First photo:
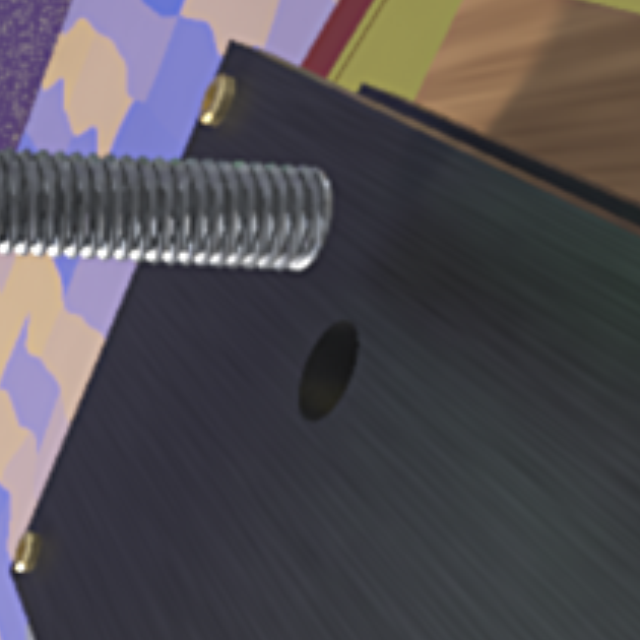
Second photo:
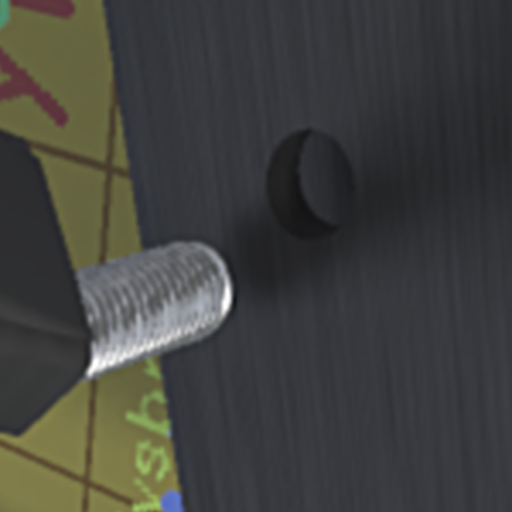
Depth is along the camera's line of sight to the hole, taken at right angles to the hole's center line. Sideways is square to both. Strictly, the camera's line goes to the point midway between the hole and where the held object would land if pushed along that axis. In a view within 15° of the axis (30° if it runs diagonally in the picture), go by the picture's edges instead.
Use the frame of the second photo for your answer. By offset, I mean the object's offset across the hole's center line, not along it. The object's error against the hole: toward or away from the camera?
Away
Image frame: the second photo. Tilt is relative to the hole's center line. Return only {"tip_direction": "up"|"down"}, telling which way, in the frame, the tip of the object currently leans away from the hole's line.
{"tip_direction": "down"}
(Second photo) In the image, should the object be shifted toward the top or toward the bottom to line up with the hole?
Toward the top
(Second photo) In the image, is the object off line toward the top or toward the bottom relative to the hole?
Toward the bottom
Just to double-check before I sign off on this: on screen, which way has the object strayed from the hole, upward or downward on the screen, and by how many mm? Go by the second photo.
Downward, 3.8 mm
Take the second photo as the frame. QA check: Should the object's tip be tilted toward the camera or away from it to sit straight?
The tip should be tilted 12° toward the camera.
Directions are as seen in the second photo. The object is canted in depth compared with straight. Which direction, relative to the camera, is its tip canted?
Away from the camera
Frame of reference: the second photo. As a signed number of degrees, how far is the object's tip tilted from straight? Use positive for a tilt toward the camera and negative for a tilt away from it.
-12°
